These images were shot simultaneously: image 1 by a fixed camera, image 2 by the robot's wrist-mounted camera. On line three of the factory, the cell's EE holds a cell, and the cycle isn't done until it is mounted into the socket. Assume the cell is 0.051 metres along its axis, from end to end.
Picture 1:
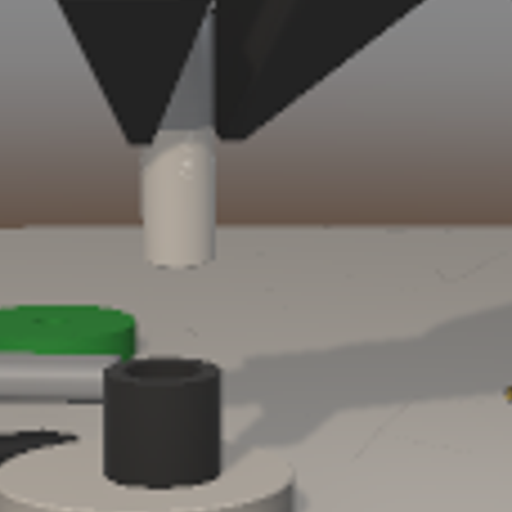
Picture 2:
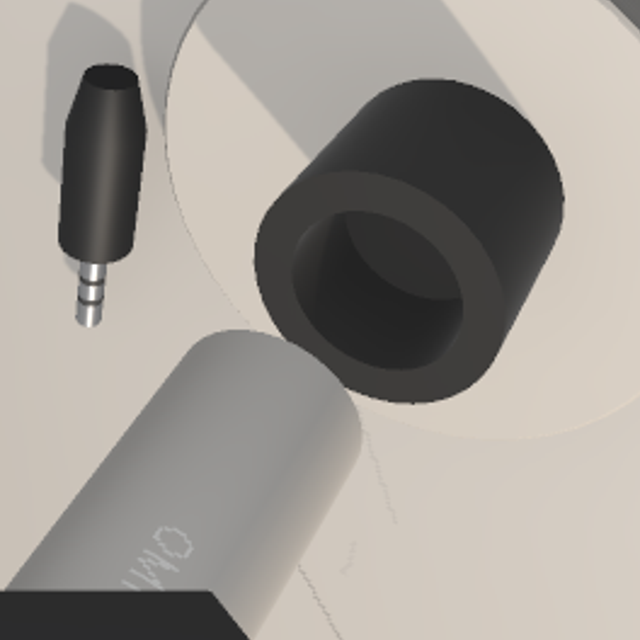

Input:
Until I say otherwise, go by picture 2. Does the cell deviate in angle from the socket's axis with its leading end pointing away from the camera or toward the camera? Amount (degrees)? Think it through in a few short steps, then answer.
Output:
If it were straight, the cell would be seen about 46° from end-on
It's seen about 47° from end-on
Its tail end leans 47 - 46 = 1° away from the camera, so its leading end points toward the camera
Final answer: 1 degree toward
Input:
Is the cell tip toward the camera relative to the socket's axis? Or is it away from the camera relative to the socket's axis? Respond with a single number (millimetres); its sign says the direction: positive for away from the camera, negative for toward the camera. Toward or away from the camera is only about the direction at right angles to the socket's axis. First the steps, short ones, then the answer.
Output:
Picture 2: leading end at (270, 409), socket at (375, 293)
Picture 1: leading end at (179, 259), socket at (162, 370)
Let g be the gap along the axis, d the offset away from picture 2's camera, and s the offset to the right in picture 2
s ≈ -1.3 mm
In picture 2 it looks 11.1 mm out along the axis: 0.62 g + 0.78 d + 0.01 s = 11.1
In picture 1 it looks 22.0 mm out along the axis: 0.97 g - 0.01 d - 0.23 s = 22.0
Solving: g = 22.3 mm, d = -3.5 mm
Final answer: -3.5
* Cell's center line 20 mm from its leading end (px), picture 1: (178, 161)
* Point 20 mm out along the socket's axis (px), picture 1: (162, 272)
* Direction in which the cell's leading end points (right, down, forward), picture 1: [-0.02, 0.98, 0.22]
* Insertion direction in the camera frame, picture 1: [-0.02, 0.98, 0.18]
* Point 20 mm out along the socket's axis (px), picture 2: (278, 429)
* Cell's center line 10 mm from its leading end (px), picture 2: (208, 502)
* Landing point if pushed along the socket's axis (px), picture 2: (382, 257)
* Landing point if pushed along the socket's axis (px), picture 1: (180, 368)
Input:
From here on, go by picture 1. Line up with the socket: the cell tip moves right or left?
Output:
Left
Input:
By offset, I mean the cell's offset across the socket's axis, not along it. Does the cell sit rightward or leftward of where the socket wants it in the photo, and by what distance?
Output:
Rightward, 3.5 mm
